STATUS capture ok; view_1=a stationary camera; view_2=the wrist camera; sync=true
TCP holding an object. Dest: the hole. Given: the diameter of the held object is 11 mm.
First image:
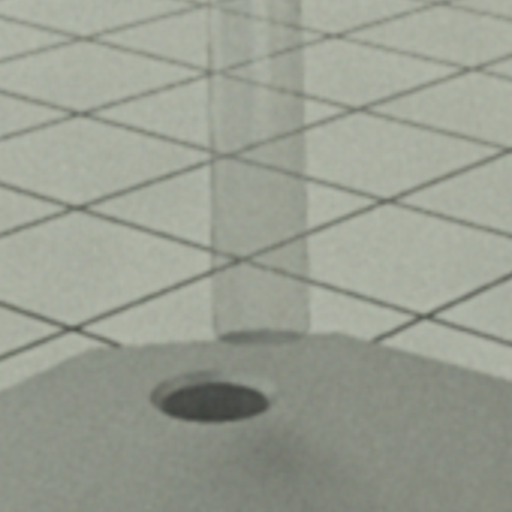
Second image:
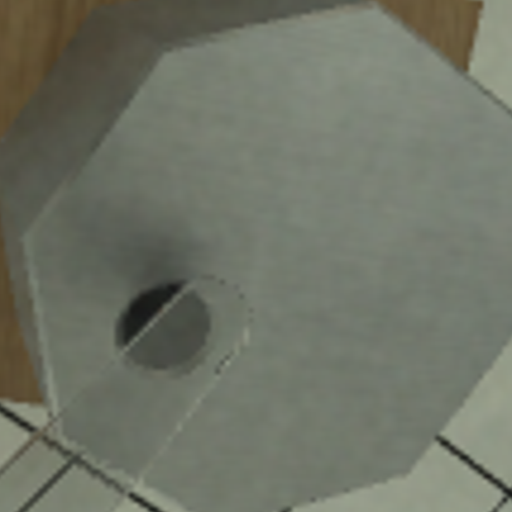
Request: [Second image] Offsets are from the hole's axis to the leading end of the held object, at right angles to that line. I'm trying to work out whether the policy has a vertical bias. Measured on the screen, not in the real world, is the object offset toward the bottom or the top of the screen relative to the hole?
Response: Top

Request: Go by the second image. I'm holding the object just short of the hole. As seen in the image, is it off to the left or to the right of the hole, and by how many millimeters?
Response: To the right, 3 mm

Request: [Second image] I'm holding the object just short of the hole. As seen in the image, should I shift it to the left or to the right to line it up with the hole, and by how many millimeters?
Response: To the left, 3 mm

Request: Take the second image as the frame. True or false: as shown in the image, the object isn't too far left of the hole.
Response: True

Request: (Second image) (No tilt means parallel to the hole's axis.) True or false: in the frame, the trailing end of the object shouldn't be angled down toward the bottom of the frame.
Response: True

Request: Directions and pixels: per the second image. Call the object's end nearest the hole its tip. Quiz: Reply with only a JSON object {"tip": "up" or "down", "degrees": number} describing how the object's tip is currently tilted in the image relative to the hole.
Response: {"tip": "up", "degrees": 2}

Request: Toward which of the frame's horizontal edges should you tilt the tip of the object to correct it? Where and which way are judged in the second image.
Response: Toward the bottom edge

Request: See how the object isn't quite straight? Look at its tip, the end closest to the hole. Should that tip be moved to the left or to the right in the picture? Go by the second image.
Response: Left

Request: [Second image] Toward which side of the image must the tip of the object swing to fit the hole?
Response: Left
